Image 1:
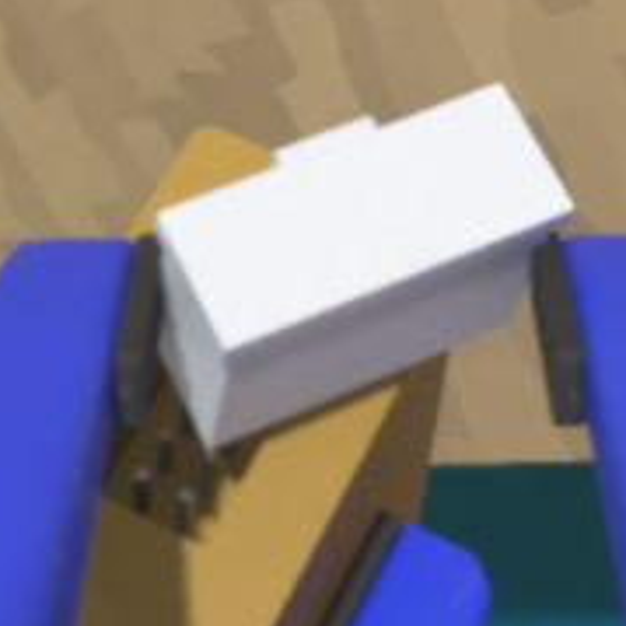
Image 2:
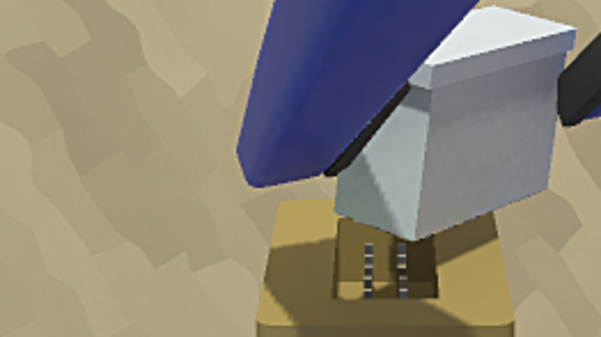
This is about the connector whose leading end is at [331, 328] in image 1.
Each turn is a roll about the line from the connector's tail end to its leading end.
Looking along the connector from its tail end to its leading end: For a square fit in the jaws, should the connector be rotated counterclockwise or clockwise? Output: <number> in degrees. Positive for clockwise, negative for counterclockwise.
27
